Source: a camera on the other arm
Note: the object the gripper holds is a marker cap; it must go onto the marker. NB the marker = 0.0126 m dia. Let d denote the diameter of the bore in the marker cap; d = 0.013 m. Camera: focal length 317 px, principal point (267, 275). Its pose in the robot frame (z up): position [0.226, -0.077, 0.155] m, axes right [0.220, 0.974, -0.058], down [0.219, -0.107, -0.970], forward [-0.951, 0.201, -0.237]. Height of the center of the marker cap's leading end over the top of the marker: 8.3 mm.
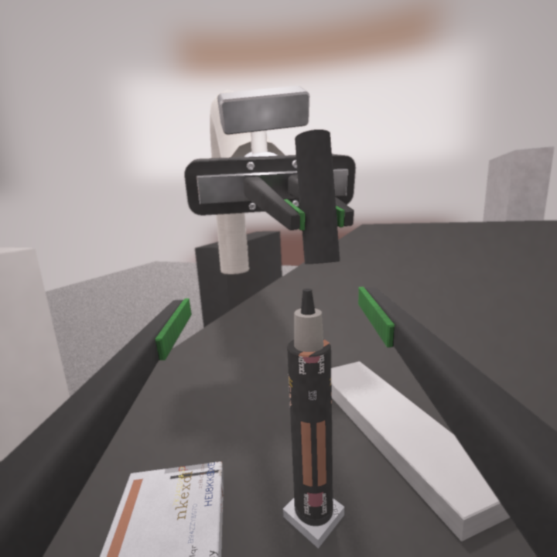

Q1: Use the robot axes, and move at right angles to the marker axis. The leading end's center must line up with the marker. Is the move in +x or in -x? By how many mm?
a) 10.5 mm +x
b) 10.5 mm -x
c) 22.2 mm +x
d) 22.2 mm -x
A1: a

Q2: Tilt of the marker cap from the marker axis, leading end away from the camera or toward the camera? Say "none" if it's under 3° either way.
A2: toward
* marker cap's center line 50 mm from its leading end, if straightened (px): (320, 142)
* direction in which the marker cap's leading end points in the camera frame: [0.09, 0.99, 0.06]

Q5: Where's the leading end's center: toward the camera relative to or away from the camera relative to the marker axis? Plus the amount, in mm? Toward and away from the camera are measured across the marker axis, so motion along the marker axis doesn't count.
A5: away, 13.7 mm
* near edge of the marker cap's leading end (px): (322, 263)

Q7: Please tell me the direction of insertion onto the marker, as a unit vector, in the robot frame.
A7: [0.00, 0.00, -1.00]
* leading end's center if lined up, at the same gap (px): (306, 270)
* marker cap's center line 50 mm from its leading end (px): (313, 148)

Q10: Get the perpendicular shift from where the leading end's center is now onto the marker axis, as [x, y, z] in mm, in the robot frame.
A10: [10.5, -11.0, 0.0]
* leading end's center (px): (322, 262)
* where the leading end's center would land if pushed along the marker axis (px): (322, 280)
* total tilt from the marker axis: 11°
